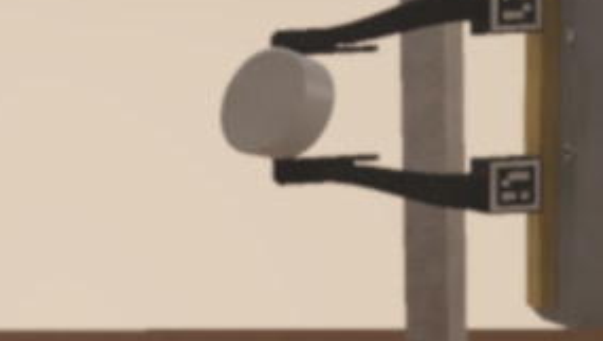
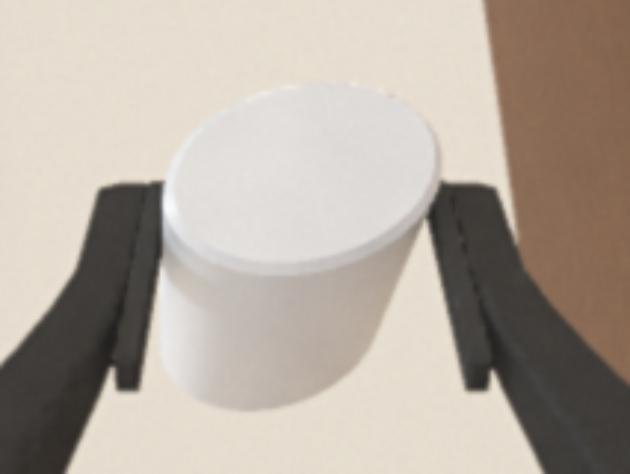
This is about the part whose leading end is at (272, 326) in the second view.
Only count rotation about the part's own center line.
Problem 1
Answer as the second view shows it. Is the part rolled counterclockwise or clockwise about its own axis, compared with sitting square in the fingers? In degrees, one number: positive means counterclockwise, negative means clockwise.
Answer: 27
